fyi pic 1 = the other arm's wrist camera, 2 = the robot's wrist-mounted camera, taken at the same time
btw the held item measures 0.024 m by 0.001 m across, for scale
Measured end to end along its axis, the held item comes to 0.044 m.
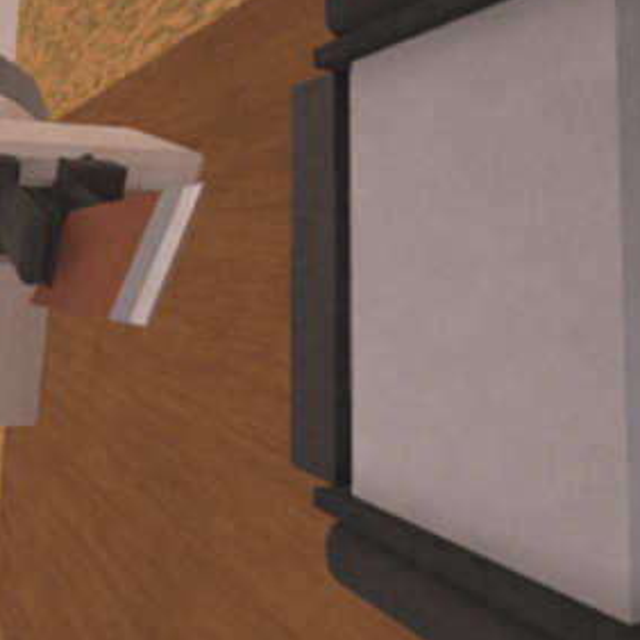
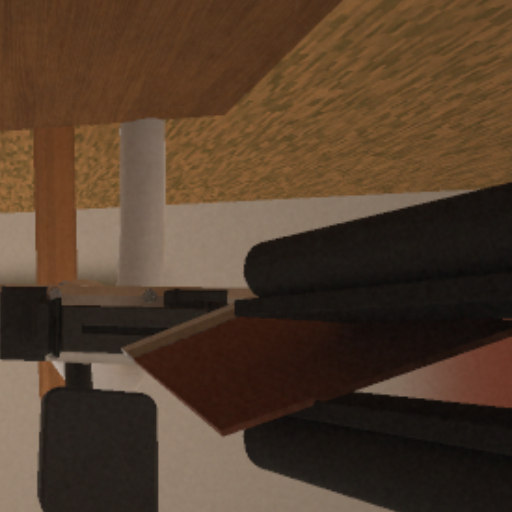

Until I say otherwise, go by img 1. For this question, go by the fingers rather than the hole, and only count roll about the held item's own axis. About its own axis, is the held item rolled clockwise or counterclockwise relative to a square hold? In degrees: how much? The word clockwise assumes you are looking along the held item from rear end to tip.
counterclockwise, 25 degrees

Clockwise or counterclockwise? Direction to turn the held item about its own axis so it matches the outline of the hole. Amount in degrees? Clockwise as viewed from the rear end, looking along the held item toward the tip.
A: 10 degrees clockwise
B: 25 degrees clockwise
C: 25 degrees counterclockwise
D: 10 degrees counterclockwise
B

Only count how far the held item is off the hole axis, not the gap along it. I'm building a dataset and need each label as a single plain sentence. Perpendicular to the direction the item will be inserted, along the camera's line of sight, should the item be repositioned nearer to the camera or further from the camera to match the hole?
It should be repositioned nearer to the camera.

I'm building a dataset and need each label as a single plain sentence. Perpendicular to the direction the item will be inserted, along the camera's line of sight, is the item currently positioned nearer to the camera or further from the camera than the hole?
It is positioned further from the camera.

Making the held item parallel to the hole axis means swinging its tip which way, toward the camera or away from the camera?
toward

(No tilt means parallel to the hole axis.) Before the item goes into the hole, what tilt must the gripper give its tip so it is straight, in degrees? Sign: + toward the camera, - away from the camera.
+5°

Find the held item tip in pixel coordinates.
x=177, y=253

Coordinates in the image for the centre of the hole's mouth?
x=340, y=275

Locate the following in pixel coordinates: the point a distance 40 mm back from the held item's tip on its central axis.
x=59, y=256

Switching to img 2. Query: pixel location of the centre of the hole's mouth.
x=133, y=330

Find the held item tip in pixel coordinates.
x=185, y=325

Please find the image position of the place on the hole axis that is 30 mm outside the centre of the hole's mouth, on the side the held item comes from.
x=170, y=336

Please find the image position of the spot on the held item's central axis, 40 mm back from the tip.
x=333, y=371

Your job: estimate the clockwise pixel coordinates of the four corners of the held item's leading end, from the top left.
x=121, y=348, x=251, y=295, x=253, y=301, x=123, y=353

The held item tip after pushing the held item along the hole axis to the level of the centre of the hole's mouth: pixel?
x=144, y=322

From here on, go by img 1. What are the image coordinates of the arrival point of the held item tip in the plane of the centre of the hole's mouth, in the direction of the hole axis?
x=358, y=248
